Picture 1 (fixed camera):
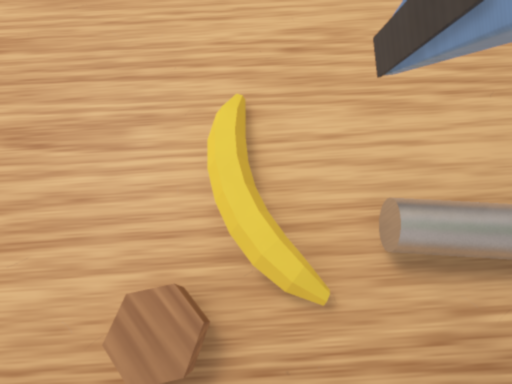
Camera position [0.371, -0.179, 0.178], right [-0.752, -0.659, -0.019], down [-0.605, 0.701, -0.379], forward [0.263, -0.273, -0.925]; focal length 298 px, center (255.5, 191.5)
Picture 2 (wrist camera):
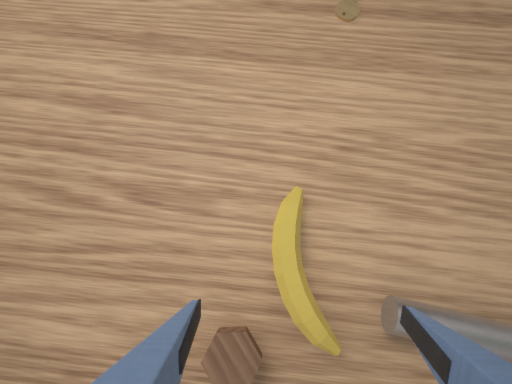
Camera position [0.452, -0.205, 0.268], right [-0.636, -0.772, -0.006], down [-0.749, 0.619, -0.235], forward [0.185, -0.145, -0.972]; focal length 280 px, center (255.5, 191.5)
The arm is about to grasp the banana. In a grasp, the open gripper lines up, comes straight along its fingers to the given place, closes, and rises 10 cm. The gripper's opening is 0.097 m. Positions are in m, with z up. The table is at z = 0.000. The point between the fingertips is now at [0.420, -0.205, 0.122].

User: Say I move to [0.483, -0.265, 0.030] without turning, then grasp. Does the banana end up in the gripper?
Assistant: No
